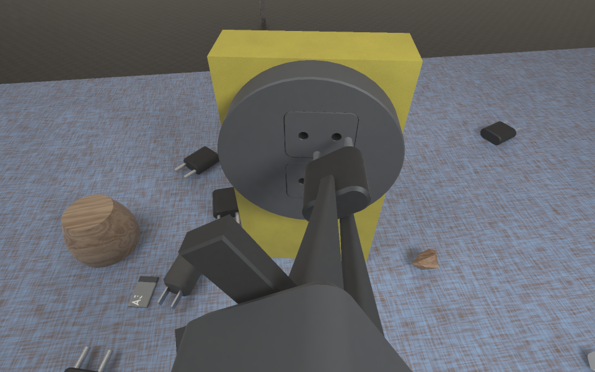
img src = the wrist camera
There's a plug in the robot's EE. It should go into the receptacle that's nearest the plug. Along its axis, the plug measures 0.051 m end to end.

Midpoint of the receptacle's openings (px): (319, 136)
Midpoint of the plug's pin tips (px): (332, 147)
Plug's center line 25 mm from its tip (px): (333, 173)
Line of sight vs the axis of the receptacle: 37°
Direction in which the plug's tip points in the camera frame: [0.06, -0.62, 0.78]
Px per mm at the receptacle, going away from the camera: 1.4
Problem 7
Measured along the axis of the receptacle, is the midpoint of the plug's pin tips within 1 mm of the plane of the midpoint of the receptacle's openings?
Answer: No
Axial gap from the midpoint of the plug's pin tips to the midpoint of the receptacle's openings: 8 mm
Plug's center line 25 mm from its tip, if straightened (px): (333, 178)
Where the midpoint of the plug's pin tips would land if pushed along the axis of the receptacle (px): (332, 137)
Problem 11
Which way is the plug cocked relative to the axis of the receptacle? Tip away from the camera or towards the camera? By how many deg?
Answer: Away, 7°
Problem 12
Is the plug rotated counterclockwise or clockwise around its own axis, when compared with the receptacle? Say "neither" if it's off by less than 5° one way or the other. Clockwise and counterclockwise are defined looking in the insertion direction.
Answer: Counterclockwise
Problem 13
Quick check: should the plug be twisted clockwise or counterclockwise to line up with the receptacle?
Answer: clockwise
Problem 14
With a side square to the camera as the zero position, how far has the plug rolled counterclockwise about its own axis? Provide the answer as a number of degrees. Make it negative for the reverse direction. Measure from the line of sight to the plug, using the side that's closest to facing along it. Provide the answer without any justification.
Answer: 24
